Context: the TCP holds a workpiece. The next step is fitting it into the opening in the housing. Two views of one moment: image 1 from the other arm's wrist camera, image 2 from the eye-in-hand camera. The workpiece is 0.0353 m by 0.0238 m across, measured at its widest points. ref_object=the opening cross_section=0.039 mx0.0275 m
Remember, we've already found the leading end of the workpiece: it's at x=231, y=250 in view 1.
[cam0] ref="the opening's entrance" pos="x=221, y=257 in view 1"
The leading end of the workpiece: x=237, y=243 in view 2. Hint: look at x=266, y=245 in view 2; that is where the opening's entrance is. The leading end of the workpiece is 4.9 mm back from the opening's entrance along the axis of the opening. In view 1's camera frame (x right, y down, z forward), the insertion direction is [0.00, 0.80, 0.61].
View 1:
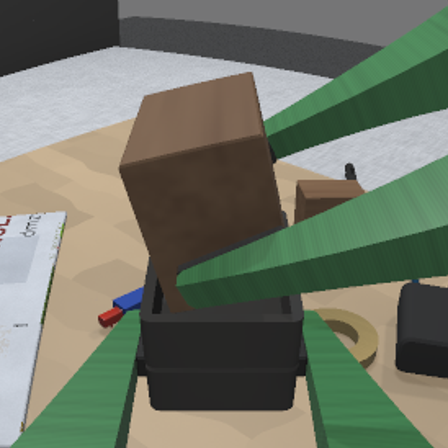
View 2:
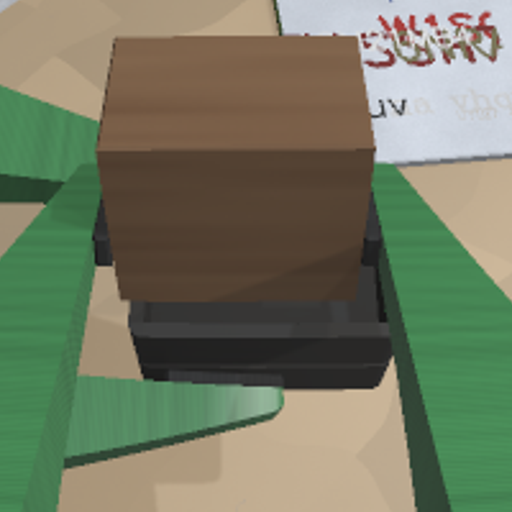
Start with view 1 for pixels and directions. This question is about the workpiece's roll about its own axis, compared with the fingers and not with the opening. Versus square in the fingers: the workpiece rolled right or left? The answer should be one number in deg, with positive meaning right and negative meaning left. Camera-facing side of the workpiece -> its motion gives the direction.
0
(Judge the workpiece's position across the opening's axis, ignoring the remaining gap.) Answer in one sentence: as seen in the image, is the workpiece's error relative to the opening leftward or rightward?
Its error is rightward.
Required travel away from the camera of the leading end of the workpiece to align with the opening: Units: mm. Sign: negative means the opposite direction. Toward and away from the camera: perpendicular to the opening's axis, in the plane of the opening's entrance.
+4.7
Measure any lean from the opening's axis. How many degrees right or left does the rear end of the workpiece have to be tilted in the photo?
13° right.
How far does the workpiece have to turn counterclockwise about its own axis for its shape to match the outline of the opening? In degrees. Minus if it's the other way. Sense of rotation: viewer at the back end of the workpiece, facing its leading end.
0
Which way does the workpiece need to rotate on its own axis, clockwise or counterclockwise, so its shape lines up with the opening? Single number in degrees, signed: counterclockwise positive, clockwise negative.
0
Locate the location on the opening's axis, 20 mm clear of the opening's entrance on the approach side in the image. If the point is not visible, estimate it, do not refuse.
x=221, y=176
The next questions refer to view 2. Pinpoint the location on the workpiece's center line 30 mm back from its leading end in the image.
x=235, y=98
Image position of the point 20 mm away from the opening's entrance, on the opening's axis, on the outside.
x=270, y=182
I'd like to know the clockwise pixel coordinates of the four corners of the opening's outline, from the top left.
x=151, y=174, x=377, y=174, x=390, y=321, x=143, y=322
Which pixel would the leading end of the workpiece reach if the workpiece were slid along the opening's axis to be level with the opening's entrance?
x=237, y=257
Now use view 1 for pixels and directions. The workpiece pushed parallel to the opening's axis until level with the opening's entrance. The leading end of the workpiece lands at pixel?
x=231, y=269
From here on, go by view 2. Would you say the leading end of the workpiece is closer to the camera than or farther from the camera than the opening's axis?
Closer
